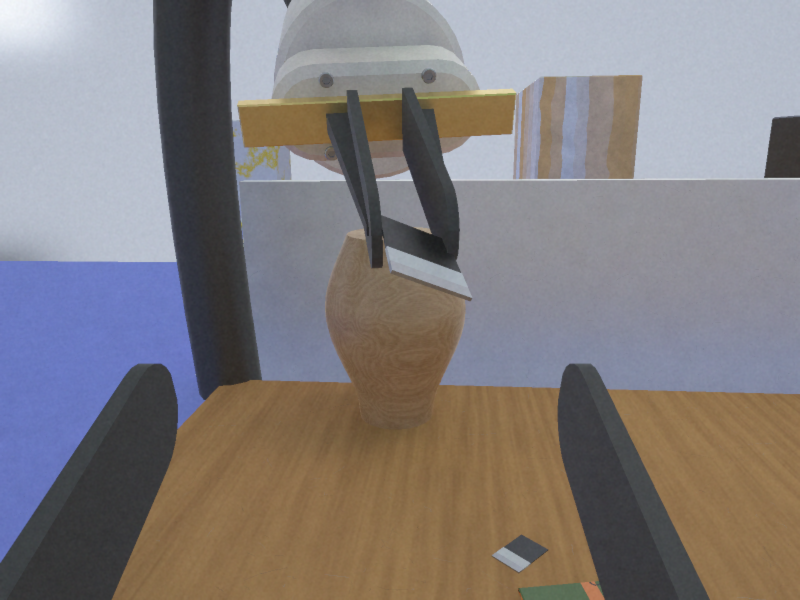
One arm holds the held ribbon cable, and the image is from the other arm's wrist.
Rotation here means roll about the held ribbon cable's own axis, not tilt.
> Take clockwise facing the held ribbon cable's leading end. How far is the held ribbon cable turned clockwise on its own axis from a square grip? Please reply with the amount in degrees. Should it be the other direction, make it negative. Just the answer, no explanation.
26
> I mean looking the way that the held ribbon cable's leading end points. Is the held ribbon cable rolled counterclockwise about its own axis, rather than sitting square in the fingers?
yes
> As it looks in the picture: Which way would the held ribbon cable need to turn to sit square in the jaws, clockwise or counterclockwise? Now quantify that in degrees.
26 degrees counterclockwise
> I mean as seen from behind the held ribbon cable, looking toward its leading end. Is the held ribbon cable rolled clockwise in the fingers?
no
